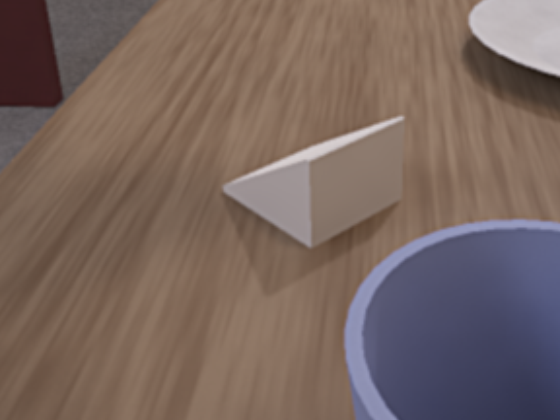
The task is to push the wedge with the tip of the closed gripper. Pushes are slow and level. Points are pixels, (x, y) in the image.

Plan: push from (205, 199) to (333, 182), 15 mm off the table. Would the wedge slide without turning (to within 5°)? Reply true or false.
false
